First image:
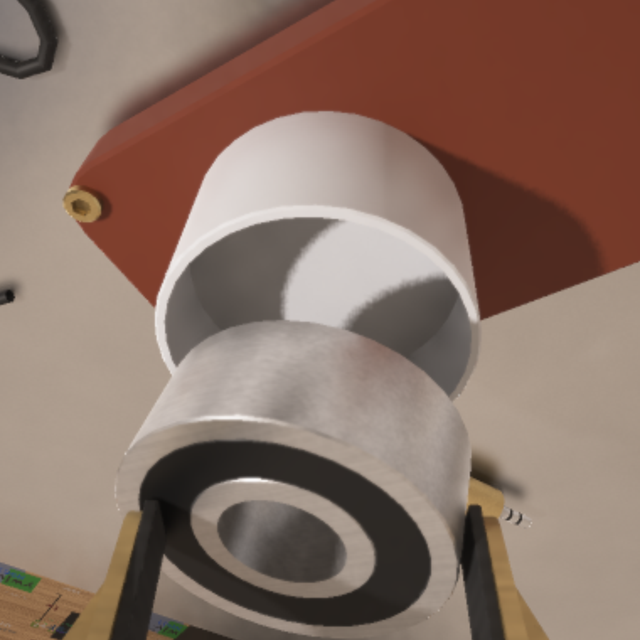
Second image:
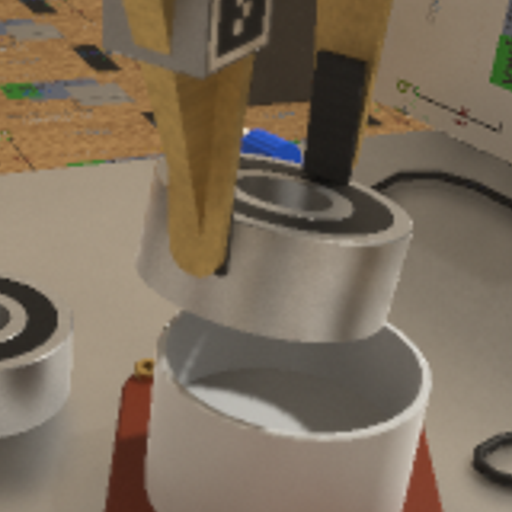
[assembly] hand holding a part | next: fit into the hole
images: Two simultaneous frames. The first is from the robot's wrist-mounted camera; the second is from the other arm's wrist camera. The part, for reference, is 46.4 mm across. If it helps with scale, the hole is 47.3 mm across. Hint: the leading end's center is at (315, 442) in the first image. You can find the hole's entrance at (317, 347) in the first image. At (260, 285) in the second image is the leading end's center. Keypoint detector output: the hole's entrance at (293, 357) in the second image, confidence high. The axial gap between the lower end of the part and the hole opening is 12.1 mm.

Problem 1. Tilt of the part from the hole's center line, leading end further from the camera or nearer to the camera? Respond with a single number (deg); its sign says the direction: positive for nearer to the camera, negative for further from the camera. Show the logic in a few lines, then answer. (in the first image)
If it were straight, the part would be seen about 50° from end-on
It's seen about 50° from end-on
Its tail end leans 50 - 50 = 0°
Answer: 0

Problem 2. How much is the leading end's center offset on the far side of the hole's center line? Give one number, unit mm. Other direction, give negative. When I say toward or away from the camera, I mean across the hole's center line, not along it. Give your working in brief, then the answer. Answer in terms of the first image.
The first image: leading end at (315, 442), hole at (317, 347)
The second image: leading end at (260, 285), hole at (293, 357)
Let g be the gap along the axis, d the offset away from the first image's camera, and s the offset to the right in the first image
s ≈ 1.1 mm
In the first image it looks 14.2 mm out along the axis: 0.68 g + 0.73 d - 0.01 s = 14.2
In the second image it looks -7.8 mm across the axis (right is positive): -0.88 d - 0.47 s = -7.8
Solving: g = 12.0 mm, d = 8.3 mm
Answer: 8.3

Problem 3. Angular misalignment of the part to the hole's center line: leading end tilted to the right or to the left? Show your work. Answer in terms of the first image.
Leading end at (315, 442)
10 mm back along its center line: (297, 495)
If it were straight, that would be at (309, 498)
The difference has a component of 12.8 px to the left
At about 7.2 px/mm, that's 12.8 / 7.2 = 1.8 mm
Its tail end leans asin(1.8 / 10) = 10° that way, so its leading end points to the right
Answer: Right
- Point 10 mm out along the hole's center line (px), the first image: (312, 394)
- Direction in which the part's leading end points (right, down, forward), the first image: [0.21, -0.61, 0.77]
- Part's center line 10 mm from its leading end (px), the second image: (273, 234)
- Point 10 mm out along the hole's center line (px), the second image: (301, 310)
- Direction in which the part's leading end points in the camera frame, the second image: [-0.20, 0.90, 0.39]
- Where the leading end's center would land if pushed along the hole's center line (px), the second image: (253, 342)
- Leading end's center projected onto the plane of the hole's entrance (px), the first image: (321, 384)
